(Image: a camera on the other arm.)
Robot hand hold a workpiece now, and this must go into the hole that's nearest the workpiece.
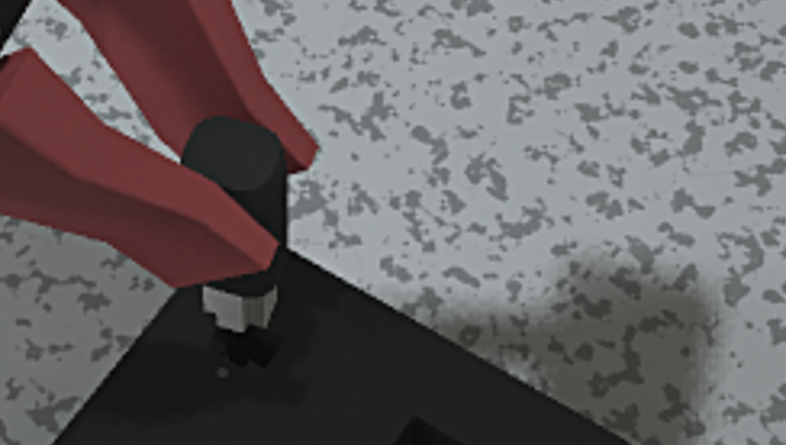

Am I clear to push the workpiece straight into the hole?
No. Tilt the workpiece's top 2° left and 2° to the near side, pivoting on its tip. Turn it 15° clockwise, as seen from its top. Move the workpiece 0.6 mm right. Then guide it straight in.
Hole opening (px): (249, 338)
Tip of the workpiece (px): (241, 304)
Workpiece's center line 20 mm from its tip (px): (237, 244)
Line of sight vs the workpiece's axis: 31°
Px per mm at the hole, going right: 5.3
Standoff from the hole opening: 13.9 mm
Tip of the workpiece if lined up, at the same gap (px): (244, 302)
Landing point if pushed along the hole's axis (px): (246, 340)
